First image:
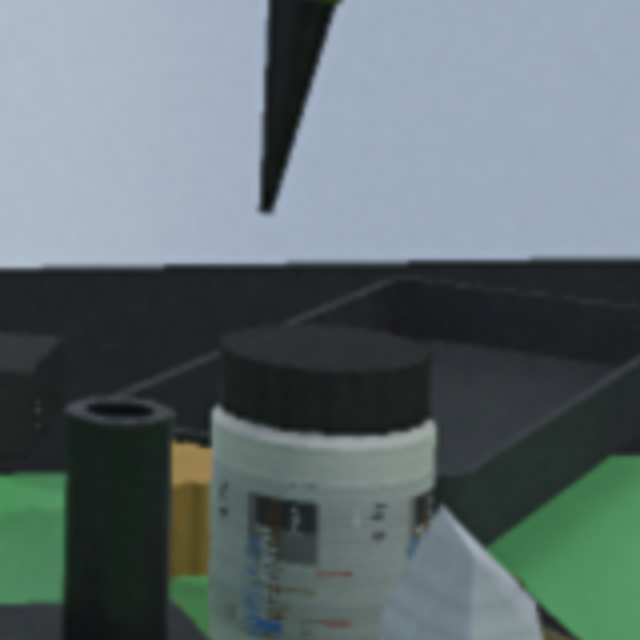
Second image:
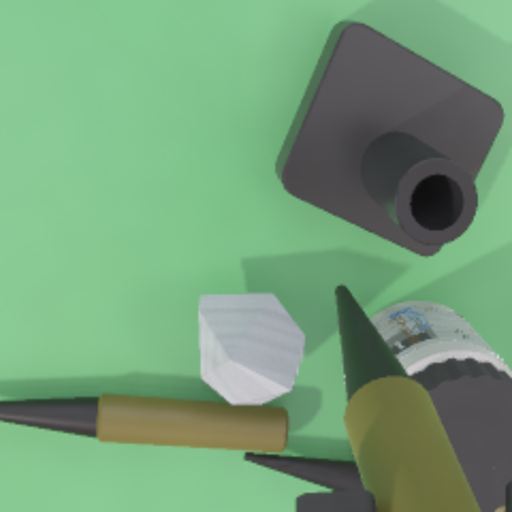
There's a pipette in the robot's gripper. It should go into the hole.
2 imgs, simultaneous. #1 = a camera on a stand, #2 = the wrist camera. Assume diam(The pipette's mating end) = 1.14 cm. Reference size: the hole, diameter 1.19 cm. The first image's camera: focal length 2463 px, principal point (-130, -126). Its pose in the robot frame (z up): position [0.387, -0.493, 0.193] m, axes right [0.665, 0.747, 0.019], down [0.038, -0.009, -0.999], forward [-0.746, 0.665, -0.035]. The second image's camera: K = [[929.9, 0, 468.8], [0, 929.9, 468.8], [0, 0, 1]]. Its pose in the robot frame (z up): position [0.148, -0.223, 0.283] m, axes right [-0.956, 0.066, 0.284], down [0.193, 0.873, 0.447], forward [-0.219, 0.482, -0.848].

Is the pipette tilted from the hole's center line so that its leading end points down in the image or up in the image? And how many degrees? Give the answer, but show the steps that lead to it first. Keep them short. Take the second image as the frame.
Leading end at (341, 290)
50 mm back along its center line: (409, 470)
If it were straight, that would be at (406, 399)
The difference has a component of 74.8 px down in the image
At about 6.78 px/mm, that's 74.8 / 6.78 = 11.0 mm
Its tail end leans asin(11.0 / 50) = 13° that way, so its leading end points up in the image
Final answer: 13 deg up

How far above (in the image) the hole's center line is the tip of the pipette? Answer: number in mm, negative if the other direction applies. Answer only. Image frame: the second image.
-5.9

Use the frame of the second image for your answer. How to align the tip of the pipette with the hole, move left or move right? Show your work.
Leading end at (341, 290), hole at (437, 202)
Gap along the axis ≈ 37.7 mm
Pushed straight in, it lands at (311, 239)
Its miss has a component of 127.5 px left
Scale that way ≈ 4.65 px/mm
Offset = 127.5 / 4.65 = 27.4 mm
Final answer: Right
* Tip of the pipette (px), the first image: (265, 213)
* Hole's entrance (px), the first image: (120, 409)
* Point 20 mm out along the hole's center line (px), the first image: (122, 295)
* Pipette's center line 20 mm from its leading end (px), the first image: (285, 94)
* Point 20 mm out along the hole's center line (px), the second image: (463, 223)
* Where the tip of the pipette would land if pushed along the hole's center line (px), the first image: (259, 439)
